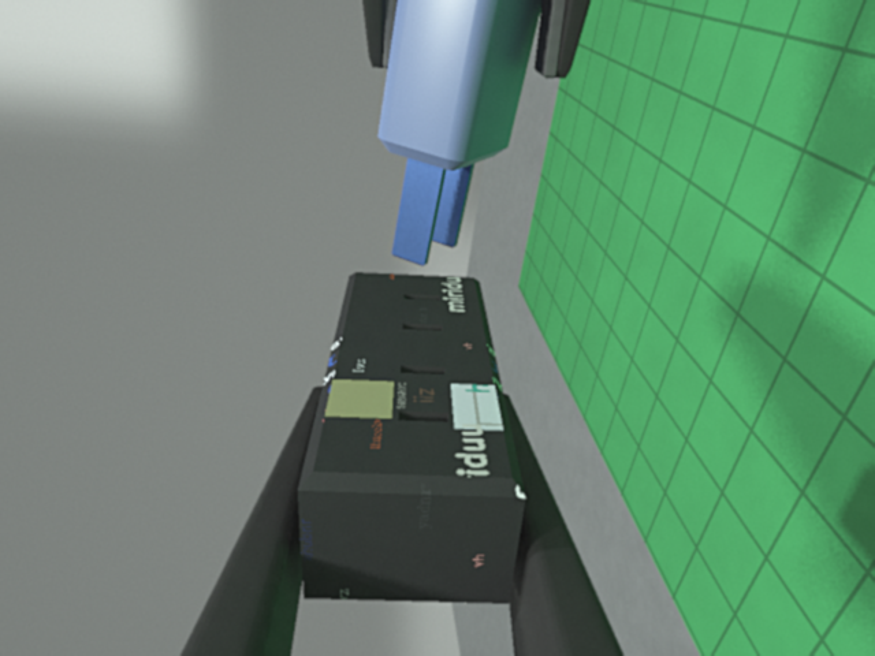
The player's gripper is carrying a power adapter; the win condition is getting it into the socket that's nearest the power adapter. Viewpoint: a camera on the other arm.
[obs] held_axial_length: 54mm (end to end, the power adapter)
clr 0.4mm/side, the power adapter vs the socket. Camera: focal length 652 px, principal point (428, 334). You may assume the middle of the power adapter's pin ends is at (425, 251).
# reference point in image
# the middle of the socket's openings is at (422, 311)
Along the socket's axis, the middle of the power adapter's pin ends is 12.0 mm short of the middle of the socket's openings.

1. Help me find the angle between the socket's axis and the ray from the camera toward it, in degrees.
64 degrees

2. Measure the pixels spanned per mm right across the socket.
5.3

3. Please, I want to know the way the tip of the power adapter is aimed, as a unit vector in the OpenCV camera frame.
[-0.18, 0.87, 0.46]

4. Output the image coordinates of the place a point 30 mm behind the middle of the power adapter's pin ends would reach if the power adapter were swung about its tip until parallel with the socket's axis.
(435, 72)

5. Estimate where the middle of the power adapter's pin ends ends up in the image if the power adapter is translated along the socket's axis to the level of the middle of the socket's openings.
(422, 311)

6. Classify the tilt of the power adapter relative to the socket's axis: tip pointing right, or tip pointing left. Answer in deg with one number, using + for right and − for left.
-7

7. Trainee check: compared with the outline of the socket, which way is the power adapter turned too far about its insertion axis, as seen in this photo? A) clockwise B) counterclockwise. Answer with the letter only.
A

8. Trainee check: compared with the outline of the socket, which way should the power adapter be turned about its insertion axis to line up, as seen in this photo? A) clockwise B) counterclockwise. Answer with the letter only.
B

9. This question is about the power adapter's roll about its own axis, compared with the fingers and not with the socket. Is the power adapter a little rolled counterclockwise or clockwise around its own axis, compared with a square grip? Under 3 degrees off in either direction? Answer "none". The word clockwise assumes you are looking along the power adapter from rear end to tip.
Clockwise
